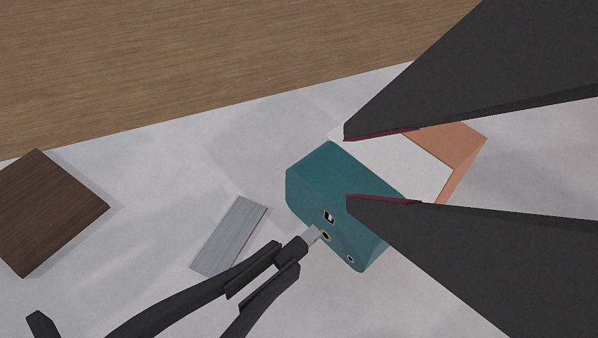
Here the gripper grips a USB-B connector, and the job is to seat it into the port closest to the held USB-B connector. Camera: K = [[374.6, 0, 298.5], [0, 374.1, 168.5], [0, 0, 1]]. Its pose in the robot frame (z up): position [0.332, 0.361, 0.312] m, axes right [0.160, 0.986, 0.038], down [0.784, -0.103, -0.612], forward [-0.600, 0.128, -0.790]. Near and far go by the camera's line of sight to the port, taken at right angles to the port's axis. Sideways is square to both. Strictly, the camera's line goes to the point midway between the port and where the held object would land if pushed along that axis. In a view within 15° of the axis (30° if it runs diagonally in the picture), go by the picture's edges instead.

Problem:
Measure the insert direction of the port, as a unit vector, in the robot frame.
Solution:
[-0.56, 0.83, 0.00]

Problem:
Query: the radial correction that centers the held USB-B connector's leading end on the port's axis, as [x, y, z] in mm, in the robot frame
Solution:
[-1.1, -0.8, 0.0]

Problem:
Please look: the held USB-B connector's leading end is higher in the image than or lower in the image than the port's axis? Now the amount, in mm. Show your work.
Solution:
Tip at (317, 230), port at (329, 218)
Gap along the axis ≈ 11.6 mm
Pushed straight in, it lands at (330, 219)
Its miss has a component of 2.2 px down in the image
Scale that way ≈ 1.66 px/mm
Offset = 2.2 / 1.66 = 1.3 mm
Answer: Lower, 1.3 mm

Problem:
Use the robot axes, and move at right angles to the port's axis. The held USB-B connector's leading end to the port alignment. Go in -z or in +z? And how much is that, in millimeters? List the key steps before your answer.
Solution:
Move down in the image ≈ -1.3 mm, along [0.79, 0.53, -0.32]
Move away from the camera ≈ 0.4 mm, along [-0.26, -0.18, -0.95]
z: -1.3 × -0.32 + 0.4 × -0.95 = 0.0 mm
Answer: 0.0 mm

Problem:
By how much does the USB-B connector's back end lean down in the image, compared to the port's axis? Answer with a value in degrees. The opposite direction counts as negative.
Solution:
1

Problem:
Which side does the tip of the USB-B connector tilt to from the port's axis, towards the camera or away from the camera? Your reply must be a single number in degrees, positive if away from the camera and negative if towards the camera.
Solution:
-3
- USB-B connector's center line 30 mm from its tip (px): (279, 264)
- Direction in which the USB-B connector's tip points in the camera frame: [0.73, -0.56, 0.40]
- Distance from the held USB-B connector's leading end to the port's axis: 1.4 mm
